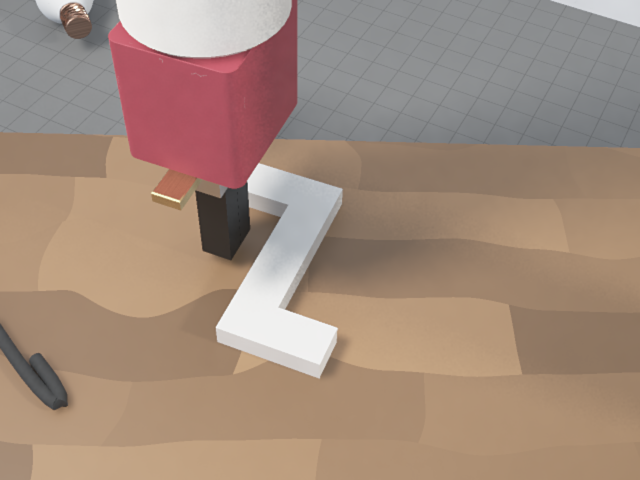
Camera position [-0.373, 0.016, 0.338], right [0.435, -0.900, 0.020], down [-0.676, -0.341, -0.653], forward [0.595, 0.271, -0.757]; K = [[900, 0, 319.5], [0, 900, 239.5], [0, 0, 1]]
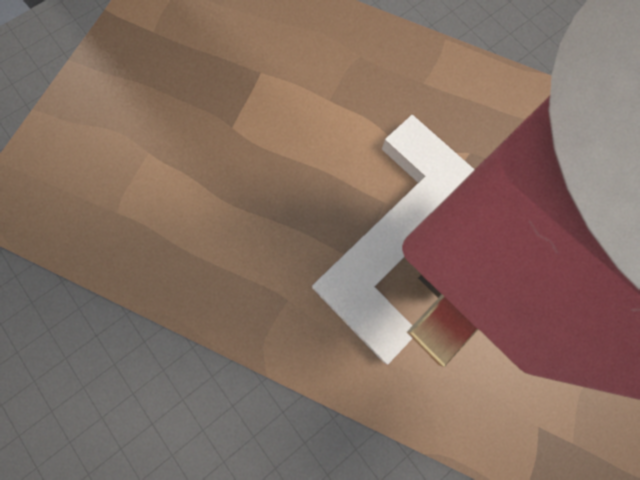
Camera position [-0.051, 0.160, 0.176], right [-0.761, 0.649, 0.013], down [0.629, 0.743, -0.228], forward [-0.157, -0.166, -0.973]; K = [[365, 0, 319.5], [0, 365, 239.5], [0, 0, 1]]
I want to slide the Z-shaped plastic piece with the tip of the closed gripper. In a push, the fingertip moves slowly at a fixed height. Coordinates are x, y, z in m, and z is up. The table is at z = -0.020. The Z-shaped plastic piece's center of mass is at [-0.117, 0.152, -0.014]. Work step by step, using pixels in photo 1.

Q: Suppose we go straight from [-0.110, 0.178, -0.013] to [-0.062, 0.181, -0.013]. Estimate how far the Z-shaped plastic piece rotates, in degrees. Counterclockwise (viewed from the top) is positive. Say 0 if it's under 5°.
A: Center of mass: [283, 261]
Path: [246, 233] to [283, 173]
Looking along the push, its line passes 0.025 m left of the center of mass.
Pushing on the left turns it clockwise.
Answer: -10
